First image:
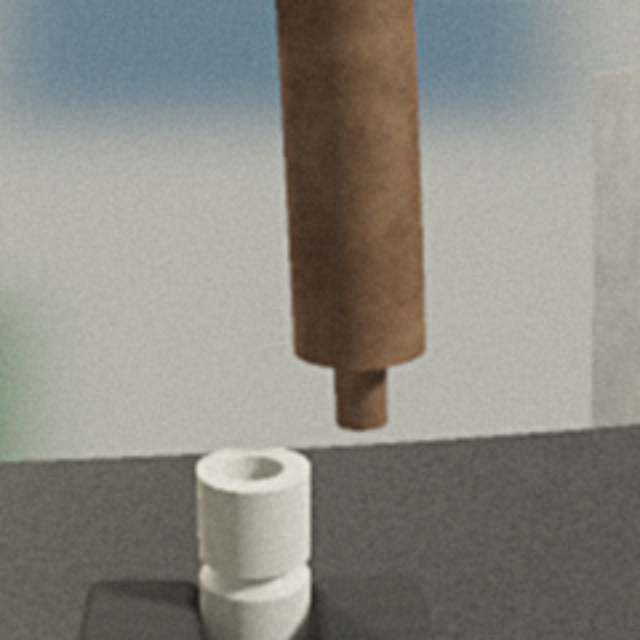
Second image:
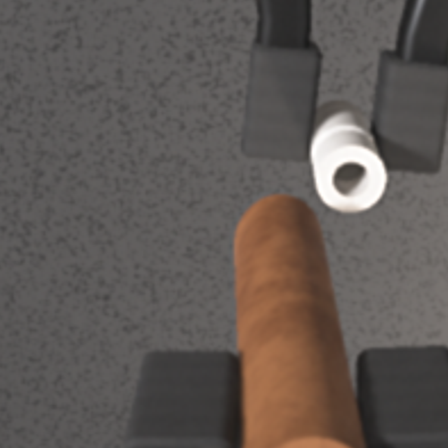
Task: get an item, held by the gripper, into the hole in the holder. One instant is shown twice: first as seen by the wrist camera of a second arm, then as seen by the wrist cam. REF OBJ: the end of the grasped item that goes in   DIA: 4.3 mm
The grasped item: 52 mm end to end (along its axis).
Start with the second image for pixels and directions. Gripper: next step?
Tilt the item's back end 5° toward the camera, pivoting on its tip. Shift the item 10 mm right and 3 mm toward the camera. Then slide it straight in.
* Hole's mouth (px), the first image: [253, 468]
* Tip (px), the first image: [361, 423]
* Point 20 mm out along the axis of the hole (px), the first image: [249, 208]
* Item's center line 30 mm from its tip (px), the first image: [346, 42]
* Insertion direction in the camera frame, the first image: [0.02, 0.97, 0.26]
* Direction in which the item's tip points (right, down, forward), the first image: [0.06, 0.98, 0.18]
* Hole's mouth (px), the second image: [351, 179]
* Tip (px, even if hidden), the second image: [275, 220]
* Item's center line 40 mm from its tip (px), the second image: [298, 411]
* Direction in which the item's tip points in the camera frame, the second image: [-0.05, -0.31, 0.95]
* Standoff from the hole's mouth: 1 mm
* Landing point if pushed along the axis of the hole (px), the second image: [275, 217]
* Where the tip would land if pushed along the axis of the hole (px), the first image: [361, 435]
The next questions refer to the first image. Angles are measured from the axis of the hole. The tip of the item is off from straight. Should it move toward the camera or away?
away
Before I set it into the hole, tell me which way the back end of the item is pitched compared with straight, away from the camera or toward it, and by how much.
Away from the camera by 4°
